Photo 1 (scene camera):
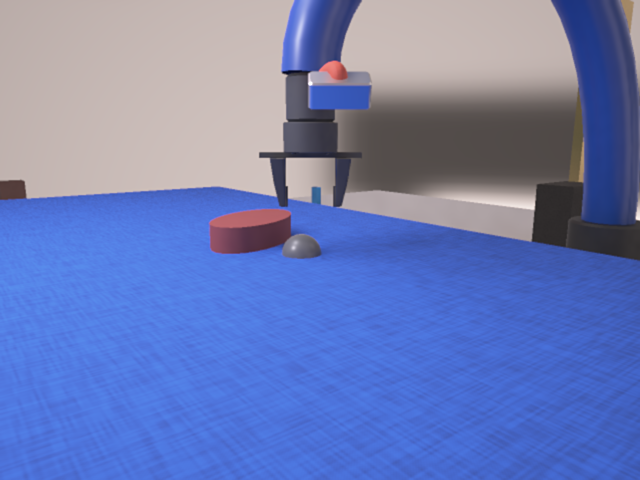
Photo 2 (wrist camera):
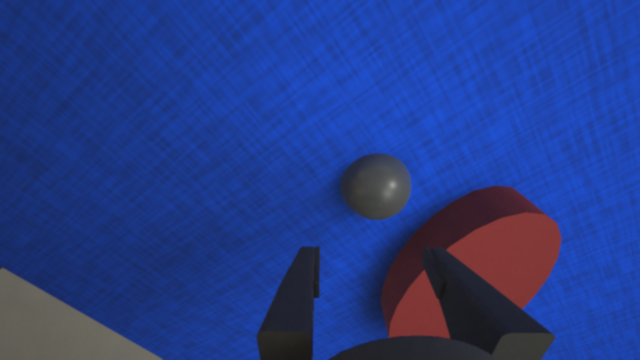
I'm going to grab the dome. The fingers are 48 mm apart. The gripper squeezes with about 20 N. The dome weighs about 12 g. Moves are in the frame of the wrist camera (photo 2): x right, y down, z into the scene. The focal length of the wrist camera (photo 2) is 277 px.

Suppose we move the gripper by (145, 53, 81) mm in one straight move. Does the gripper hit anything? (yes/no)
yes

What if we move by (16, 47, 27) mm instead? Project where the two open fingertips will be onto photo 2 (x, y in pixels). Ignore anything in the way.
(347, 323) and (432, 323)
